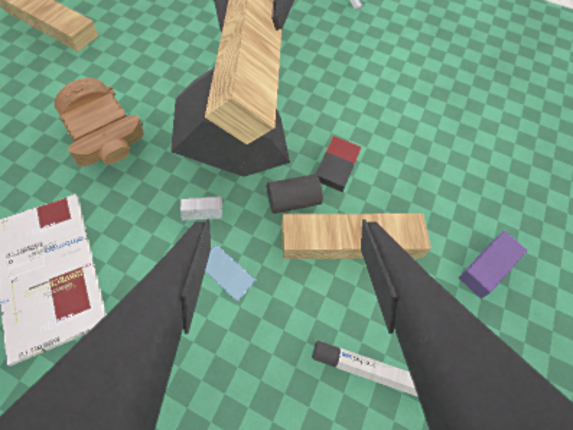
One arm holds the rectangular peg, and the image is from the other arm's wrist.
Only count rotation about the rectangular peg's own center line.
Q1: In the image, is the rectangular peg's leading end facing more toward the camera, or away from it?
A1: Toward

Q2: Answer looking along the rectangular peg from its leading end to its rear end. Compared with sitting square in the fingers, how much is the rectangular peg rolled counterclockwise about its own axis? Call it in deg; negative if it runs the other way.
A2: 29

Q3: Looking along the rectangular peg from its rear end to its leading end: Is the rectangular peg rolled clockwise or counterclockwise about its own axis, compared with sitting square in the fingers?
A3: Clockwise

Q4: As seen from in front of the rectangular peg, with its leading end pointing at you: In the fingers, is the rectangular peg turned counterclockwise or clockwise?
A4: Counterclockwise

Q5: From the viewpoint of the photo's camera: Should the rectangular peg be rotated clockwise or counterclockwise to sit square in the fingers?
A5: Clockwise
